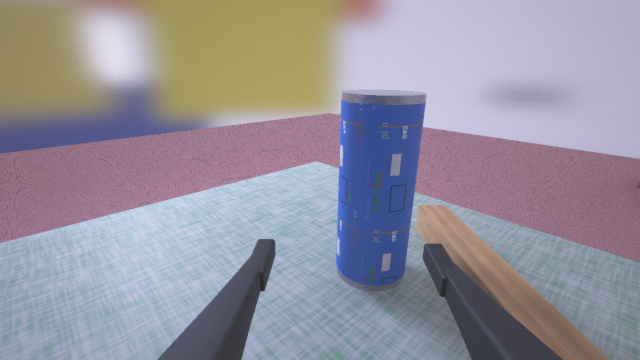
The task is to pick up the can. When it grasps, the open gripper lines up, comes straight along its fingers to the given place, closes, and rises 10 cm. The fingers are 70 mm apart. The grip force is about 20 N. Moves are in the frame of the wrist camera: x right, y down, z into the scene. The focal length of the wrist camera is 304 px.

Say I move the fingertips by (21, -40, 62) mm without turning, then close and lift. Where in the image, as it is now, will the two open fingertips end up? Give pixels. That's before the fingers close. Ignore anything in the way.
(319, 168) and (422, 170)

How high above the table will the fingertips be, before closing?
84 mm

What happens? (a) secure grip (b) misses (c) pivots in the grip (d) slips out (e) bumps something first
a
